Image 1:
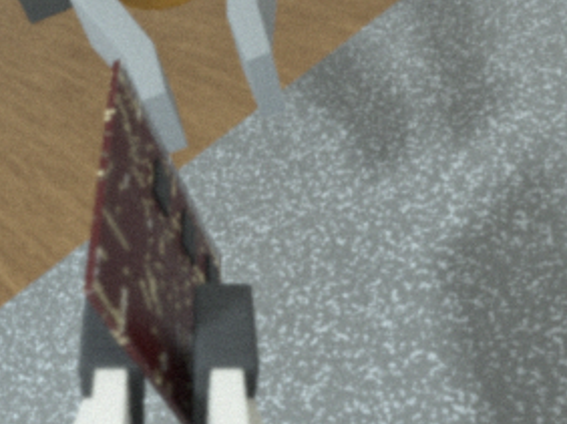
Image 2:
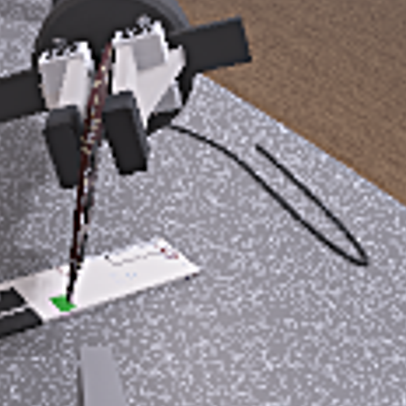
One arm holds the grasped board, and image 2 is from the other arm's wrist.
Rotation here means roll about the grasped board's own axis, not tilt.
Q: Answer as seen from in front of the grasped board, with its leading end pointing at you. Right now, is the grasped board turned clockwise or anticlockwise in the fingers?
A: Clockwise
